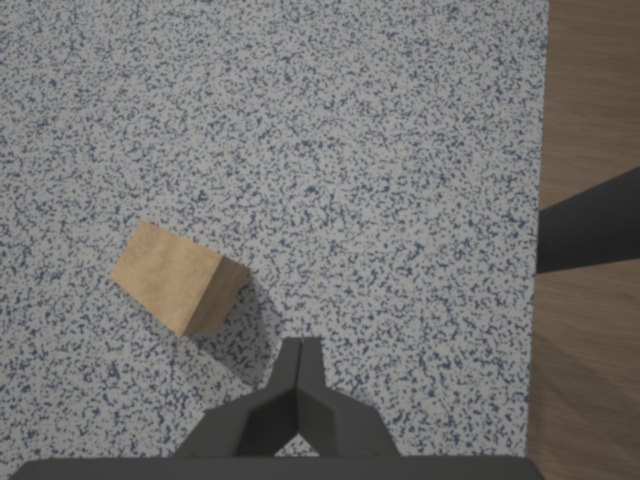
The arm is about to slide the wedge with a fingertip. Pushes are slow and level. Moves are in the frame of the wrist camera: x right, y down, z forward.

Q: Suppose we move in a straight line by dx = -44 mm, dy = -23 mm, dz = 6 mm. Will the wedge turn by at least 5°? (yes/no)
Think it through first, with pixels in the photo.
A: The push goes from (303, 358) to (196, 294).
In the photo, it goes mostly left.
The center of mass is at (183, 277). Projected to the push's height, it's at (158, 271).
The push's line passes through the center of mass.
Pushing left, through the center of mass, slides it with almost no turn.
Answer: no
